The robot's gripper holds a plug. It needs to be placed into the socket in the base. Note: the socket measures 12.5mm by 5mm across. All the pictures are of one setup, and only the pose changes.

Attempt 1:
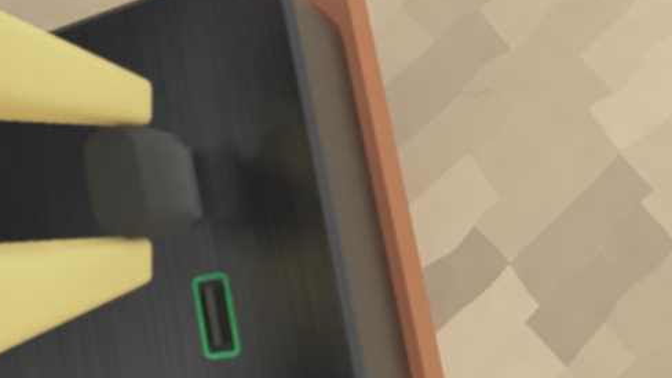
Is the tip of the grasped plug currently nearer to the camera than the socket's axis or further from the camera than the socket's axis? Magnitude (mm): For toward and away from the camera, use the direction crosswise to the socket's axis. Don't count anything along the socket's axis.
further, 4.9 mm
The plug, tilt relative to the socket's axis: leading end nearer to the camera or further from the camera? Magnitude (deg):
further, 11 deg
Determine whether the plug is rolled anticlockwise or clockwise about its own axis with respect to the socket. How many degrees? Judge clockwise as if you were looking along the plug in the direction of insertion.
clockwise, 1 deg
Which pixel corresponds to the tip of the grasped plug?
[184, 184]
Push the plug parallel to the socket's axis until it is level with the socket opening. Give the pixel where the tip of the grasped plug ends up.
[187, 185]
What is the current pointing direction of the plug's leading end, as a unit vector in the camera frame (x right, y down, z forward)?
[0.34, 0.01, 0.94]

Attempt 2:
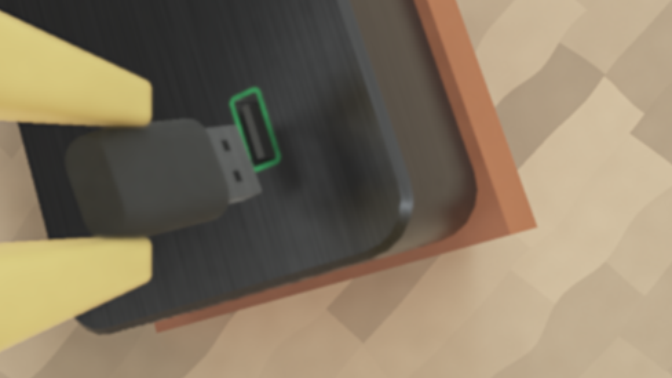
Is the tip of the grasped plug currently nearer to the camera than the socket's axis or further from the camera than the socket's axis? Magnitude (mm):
nearer, 1.9 mm
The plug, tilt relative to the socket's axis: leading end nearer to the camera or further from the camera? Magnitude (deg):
0 deg
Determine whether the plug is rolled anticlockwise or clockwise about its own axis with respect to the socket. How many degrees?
anticlockwise, 2 deg
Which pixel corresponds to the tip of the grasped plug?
[239, 162]
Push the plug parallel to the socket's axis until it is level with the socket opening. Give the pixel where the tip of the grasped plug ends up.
[264, 161]
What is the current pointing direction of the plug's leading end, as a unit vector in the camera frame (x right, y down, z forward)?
[0.65, -0.11, 0.75]

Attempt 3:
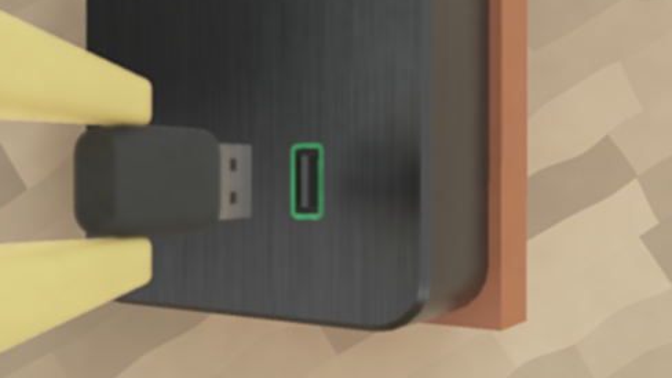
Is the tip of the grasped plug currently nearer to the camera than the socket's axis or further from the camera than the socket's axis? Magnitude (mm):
0.0 mm
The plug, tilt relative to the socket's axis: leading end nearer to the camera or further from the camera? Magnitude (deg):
0 deg
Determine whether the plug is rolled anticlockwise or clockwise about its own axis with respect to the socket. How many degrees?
0 deg
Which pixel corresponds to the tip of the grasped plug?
[240, 181]
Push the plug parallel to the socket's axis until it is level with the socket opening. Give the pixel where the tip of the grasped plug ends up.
[307, 181]
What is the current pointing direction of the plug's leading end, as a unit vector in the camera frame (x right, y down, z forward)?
[0.66, -0.01, 0.76]

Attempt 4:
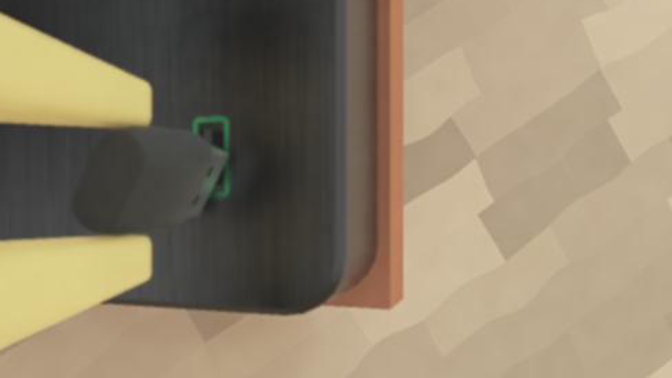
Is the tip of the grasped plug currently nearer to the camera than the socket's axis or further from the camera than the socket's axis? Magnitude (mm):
further, 0.4 mm
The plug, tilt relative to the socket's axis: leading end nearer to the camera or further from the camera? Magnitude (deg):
0 deg
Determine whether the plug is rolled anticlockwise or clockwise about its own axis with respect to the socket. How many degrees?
clockwise, 28 deg
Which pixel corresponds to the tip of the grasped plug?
[202, 179]
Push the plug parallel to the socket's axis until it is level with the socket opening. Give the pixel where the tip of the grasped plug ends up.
[208, 179]
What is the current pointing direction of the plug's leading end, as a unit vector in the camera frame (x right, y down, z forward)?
[0.45, -0.02, 0.89]

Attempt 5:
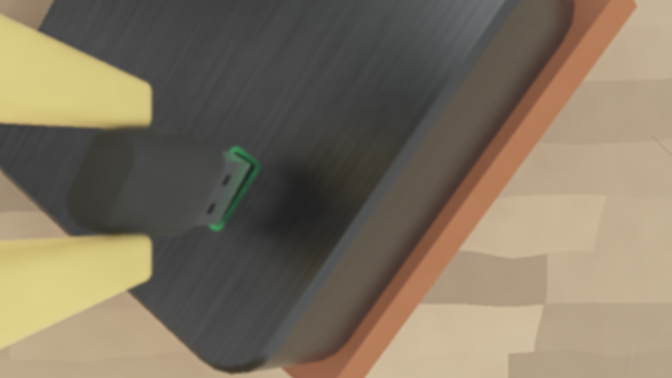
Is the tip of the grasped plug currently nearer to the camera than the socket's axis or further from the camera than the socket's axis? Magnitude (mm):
nearer, 0.1 mm
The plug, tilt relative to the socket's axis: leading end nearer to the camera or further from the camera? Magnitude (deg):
further, 3 deg
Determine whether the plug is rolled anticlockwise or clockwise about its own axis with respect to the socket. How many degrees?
anticlockwise, 4 deg
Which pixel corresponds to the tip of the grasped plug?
[224, 188]
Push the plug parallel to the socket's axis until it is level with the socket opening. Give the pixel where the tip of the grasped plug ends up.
[226, 189]
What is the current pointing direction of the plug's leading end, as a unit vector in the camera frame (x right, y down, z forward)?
[0.57, 0.03, 0.82]
